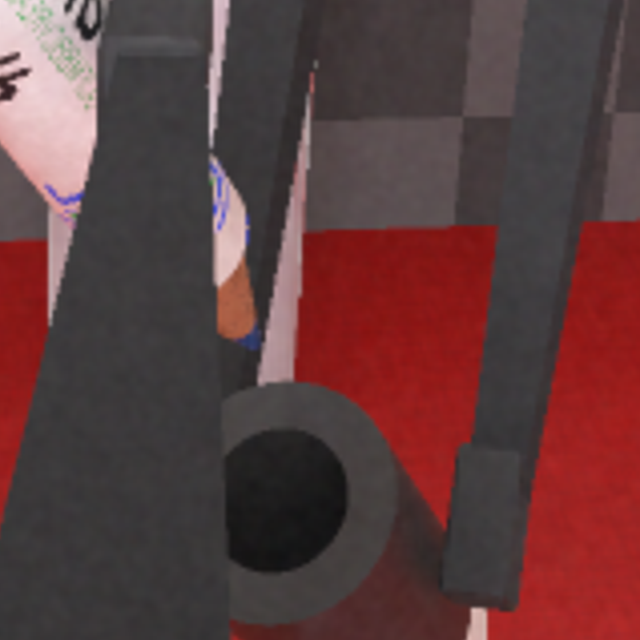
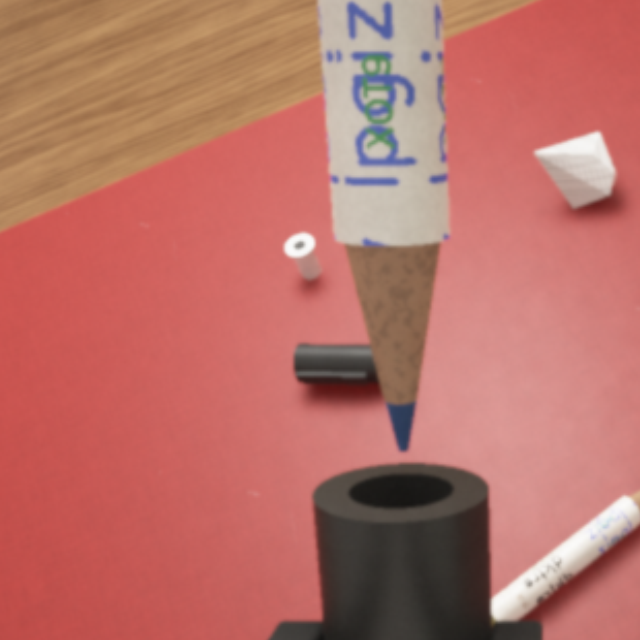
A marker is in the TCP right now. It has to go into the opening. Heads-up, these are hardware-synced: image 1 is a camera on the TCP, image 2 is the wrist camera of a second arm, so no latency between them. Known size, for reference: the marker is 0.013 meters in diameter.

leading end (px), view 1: (254, 344)
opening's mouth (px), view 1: (277, 499)
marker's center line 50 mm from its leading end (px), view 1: (81, 107)
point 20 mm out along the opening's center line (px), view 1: (218, 429)
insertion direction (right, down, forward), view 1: [0.25, 0.54, 0.81]
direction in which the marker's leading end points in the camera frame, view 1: [0.25, 0.54, 0.81]
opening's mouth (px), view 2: (401, 490)
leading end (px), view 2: (403, 450)
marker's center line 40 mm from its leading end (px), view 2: (385, 98)
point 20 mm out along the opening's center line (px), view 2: (393, 342)
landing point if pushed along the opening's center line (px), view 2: (407, 522)
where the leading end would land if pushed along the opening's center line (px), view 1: (279, 379)

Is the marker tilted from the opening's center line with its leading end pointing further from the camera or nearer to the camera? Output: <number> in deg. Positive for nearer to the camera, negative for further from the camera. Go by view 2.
0

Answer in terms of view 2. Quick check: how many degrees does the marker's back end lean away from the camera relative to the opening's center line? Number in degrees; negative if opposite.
0

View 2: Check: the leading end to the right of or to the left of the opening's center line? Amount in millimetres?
right, 1 mm

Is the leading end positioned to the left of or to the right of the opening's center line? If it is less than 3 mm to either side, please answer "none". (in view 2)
none

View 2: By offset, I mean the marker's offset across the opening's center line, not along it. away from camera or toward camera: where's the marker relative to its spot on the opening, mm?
toward camera, 12 mm

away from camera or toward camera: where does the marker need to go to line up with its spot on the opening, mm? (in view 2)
away from camera, 12 mm
